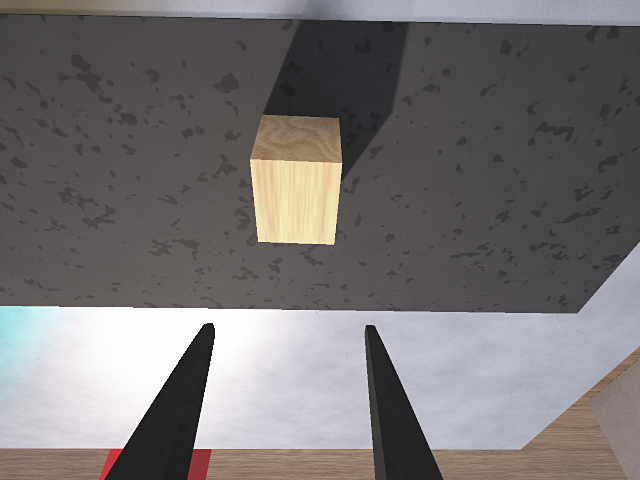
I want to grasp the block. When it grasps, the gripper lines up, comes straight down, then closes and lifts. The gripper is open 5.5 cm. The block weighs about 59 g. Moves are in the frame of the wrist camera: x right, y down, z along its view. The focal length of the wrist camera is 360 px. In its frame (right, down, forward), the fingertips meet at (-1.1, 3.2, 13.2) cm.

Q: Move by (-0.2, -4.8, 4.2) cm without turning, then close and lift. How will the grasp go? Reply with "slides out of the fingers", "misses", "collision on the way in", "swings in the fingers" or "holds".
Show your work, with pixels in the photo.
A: Open fingertips: (236, 206) and (350, 207)
Their height above the table: 5.1 cm
Way in: clear.
Between the pads: nothing. They close 0.5 cm short of it.
Answer: misses

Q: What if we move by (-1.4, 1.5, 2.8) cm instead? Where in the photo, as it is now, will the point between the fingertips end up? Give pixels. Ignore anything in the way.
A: (264, 347)

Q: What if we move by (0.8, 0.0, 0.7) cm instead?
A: (312, 323)
